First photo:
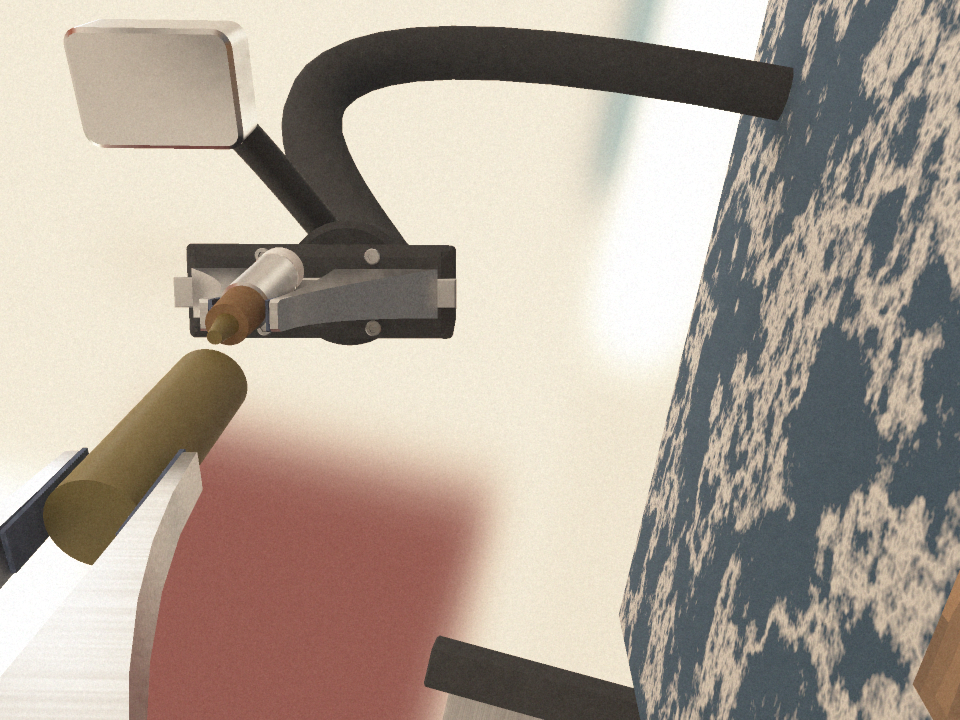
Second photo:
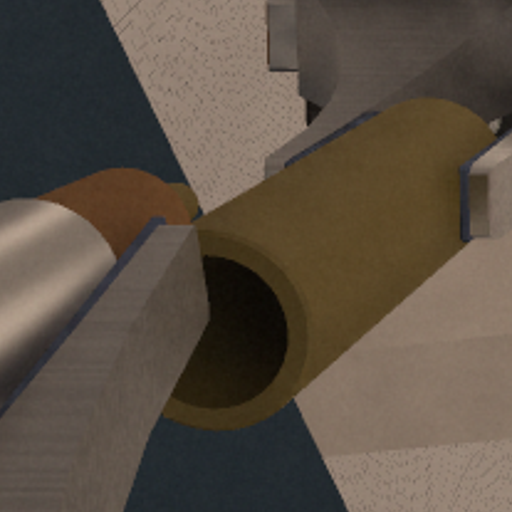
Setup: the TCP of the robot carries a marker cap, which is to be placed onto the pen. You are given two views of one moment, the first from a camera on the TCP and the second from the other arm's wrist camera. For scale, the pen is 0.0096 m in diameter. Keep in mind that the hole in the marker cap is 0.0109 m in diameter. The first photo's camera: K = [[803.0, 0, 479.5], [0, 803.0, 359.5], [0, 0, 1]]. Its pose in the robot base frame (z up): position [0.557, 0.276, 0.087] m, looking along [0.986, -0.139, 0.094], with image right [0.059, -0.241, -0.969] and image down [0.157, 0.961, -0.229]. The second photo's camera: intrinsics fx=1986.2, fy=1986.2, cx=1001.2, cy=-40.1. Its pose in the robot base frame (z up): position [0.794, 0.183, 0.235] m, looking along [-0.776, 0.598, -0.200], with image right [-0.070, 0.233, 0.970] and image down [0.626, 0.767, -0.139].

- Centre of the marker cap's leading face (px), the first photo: [210, 382]
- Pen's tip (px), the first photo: [214, 337]
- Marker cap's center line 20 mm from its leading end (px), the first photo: [171, 431]
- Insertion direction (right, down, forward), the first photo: [0.03, -0.37, 0.93]
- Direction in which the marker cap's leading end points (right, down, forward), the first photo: [0.03, -0.39, 0.92]
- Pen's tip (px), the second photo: [177, 203]
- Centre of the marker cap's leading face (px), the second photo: [209, 332]
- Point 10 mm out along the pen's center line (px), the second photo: [239, 167]
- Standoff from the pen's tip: 0 mm
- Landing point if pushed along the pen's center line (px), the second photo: [208, 333]
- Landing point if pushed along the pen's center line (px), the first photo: [211, 382]
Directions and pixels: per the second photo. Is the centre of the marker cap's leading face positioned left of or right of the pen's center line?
Right
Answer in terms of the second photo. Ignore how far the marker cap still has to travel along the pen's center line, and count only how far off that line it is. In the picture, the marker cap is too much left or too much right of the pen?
Too much right
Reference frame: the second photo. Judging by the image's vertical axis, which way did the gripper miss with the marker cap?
Down
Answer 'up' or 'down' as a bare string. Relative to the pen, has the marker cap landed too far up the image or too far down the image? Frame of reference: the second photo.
down
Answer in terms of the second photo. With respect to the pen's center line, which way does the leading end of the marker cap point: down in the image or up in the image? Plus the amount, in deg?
1 degree up
